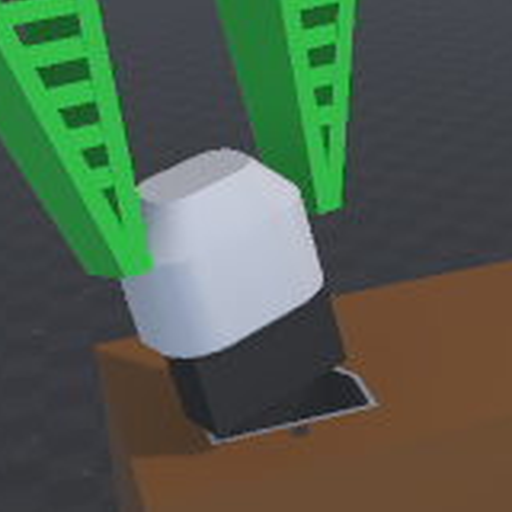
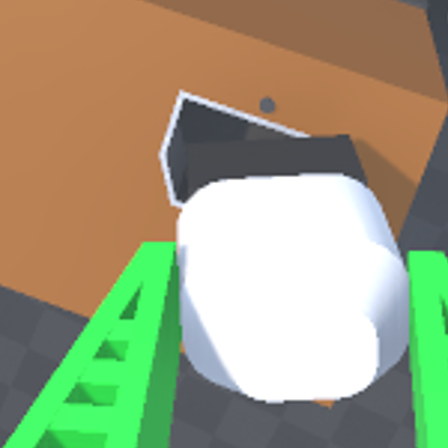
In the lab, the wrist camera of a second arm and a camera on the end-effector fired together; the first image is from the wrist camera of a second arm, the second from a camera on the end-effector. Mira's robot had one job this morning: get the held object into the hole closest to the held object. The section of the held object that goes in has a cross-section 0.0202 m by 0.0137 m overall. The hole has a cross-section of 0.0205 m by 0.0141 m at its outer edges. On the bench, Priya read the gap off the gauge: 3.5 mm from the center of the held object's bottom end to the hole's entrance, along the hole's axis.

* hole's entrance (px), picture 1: (282, 398)
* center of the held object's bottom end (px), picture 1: (256, 383)
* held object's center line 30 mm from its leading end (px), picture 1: (195, 181)
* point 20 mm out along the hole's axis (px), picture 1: (268, 261)
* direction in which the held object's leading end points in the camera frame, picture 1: [0.17, 0.90, 0.40]
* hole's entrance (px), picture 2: (244, 172)
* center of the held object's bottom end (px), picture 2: (269, 188)
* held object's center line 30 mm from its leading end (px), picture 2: (303, 348)
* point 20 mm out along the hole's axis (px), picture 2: (229, 257)
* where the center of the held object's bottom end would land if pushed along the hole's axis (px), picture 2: (270, 175)
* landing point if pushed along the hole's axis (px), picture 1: (259, 406)

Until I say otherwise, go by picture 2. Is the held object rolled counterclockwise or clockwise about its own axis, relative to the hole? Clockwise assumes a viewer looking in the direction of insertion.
counterclockwise

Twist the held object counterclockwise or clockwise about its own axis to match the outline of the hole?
clockwise

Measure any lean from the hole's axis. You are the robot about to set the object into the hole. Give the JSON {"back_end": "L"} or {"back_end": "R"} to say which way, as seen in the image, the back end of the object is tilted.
{"back_end": "R"}

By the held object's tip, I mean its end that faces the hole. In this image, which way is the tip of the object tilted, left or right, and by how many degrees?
Left, 9.7 degrees
